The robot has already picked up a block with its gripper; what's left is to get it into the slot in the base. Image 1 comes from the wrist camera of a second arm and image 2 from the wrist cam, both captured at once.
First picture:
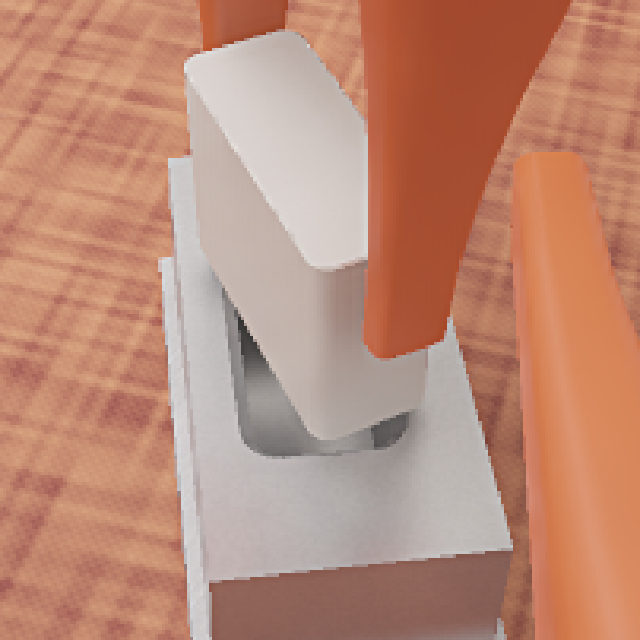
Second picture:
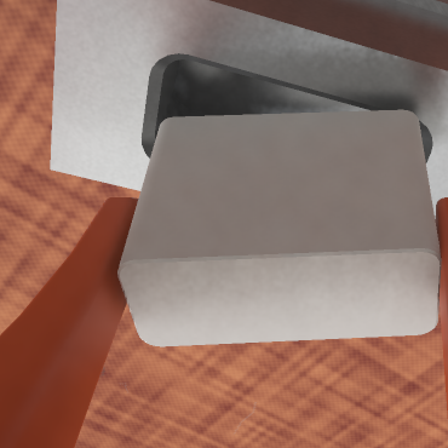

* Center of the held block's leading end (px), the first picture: [307, 316]
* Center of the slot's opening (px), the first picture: [306, 324]
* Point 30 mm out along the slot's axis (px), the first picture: [311, 168]
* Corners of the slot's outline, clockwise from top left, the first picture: [225, 224], [350, 216], [398, 437], [255, 451]
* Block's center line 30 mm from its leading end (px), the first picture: [305, 167]
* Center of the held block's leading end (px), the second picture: [293, 155]
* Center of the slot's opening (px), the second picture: [288, 144]
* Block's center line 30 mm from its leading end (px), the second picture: [286, 276]
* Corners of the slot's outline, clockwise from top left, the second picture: [163, 58], [428, 131], [393, 217], [149, 157]
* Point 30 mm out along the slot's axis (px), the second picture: [271, 253]
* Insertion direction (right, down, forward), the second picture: [-0.02, -0.65, 0.76]
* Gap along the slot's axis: 0.29 cm
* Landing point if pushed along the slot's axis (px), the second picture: [294, 146]
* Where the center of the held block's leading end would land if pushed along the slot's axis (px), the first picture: [307, 330]

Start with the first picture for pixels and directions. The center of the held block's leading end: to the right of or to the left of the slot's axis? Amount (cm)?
Right, 0.01 cm

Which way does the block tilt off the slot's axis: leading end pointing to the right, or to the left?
Right

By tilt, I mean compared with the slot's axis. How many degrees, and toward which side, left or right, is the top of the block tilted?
2 degrees, left

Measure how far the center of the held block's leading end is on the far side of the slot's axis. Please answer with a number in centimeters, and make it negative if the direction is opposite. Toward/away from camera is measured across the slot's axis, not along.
-0.12

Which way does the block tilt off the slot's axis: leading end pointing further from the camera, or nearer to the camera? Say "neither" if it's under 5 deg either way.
neither

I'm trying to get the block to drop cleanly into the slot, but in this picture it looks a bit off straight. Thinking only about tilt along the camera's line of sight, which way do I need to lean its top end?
Away from the camera

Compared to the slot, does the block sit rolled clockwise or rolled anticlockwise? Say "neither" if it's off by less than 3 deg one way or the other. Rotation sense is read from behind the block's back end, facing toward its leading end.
Anticlockwise

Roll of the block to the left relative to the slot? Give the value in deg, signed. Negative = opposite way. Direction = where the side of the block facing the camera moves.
-18

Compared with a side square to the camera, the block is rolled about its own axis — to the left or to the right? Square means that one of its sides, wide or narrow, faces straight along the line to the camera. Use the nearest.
Right

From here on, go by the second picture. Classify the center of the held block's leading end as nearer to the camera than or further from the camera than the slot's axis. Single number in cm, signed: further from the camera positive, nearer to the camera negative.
0.02
